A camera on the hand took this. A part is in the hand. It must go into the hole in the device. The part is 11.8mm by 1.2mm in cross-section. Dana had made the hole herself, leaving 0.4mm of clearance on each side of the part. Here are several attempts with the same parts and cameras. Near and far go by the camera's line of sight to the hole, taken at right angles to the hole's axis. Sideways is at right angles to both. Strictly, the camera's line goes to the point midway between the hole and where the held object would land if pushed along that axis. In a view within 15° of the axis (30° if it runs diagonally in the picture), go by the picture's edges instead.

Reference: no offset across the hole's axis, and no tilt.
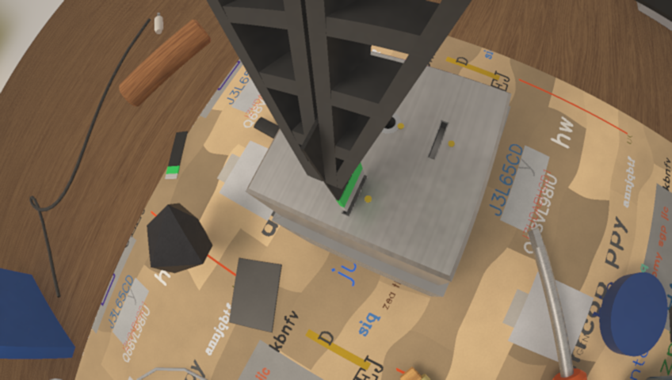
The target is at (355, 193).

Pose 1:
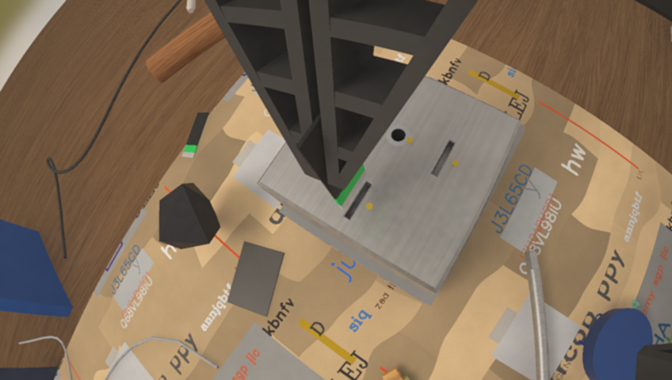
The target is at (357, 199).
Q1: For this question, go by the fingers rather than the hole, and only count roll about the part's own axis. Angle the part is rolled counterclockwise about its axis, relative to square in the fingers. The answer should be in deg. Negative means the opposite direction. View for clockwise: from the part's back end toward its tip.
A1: -8
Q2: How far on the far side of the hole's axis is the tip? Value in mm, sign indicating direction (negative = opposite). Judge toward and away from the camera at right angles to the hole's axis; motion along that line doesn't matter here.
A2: 0.0
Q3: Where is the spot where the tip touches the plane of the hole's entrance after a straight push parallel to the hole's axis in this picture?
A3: (357, 199)
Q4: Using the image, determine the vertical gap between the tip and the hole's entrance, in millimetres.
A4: 8.2

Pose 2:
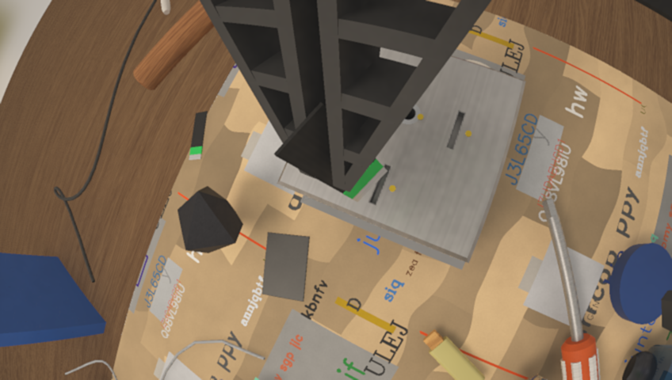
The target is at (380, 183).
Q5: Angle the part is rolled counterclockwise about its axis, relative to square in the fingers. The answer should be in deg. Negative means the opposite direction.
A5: -23
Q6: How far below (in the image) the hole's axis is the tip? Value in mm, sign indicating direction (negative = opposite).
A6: 2.4
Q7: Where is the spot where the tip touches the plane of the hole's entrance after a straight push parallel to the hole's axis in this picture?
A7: (376, 191)
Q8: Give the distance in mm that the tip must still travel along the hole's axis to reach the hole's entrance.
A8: Unclear from nearly end-on: roughly 5 to 16 mm. A side view would help.

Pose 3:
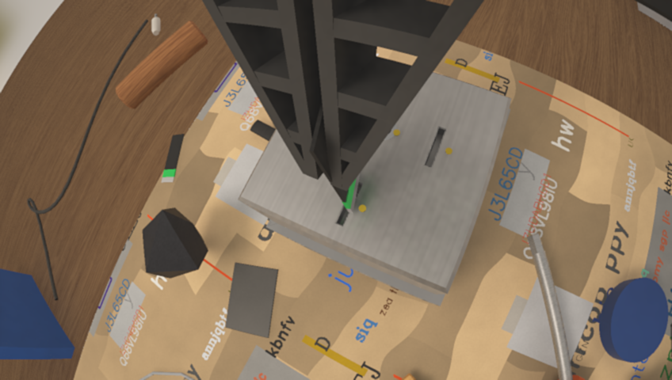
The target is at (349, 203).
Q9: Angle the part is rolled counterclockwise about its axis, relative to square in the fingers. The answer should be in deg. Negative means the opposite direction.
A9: 14
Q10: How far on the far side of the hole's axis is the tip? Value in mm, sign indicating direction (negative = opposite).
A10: 2.1
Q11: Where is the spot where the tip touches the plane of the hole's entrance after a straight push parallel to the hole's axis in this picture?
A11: (354, 192)
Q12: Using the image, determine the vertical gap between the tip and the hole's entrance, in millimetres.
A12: 0.1

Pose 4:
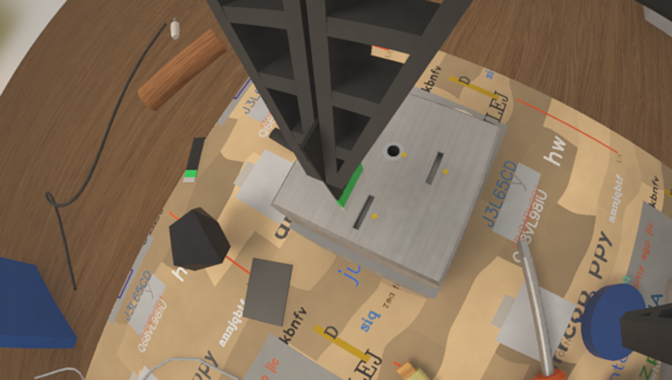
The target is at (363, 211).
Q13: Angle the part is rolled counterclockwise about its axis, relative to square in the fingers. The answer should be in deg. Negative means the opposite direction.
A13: -2
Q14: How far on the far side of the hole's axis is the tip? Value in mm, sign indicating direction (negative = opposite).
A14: -0.1
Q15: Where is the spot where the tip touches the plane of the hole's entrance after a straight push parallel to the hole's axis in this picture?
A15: (363, 212)
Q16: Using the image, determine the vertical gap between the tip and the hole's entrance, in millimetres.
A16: 22.4

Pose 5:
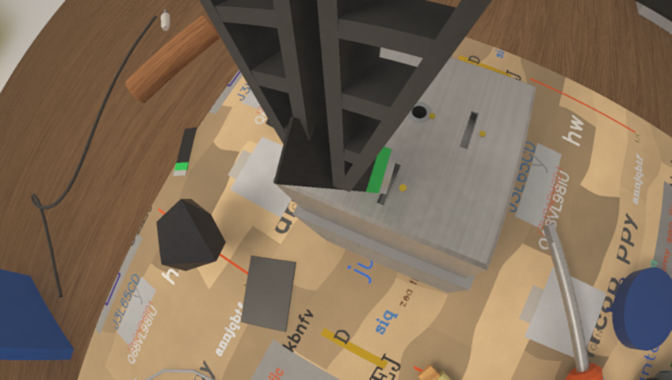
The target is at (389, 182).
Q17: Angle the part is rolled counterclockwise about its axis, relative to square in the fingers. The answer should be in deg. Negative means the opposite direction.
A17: 4
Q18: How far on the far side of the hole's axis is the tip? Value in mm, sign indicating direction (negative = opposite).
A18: 1.5
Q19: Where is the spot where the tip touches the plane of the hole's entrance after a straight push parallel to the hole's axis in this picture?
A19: (391, 177)
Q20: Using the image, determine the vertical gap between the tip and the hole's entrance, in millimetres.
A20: 4.0

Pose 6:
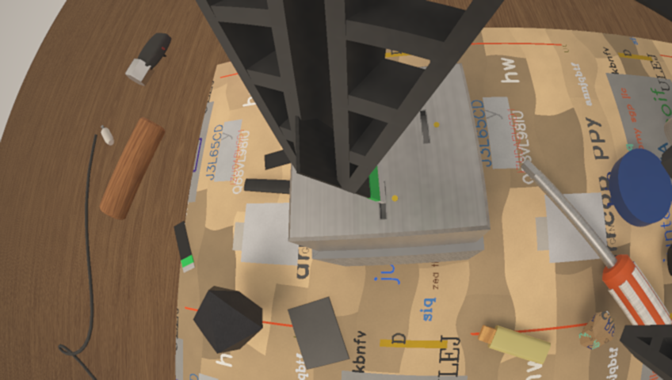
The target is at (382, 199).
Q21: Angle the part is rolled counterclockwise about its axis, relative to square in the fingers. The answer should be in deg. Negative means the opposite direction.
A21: 28
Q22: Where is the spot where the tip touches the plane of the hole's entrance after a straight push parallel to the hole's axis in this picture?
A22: (389, 198)
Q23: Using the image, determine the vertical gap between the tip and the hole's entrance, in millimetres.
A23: 17.6

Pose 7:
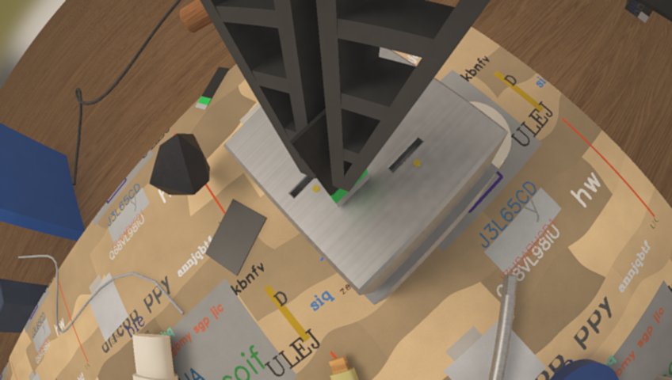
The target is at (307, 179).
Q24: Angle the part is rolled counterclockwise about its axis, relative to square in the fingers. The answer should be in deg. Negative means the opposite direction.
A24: -21
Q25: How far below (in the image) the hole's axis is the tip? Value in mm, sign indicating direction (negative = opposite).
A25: 4.5
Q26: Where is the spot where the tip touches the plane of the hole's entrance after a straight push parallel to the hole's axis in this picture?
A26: (353, 191)
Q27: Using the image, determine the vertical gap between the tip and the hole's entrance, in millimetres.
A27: 0.4
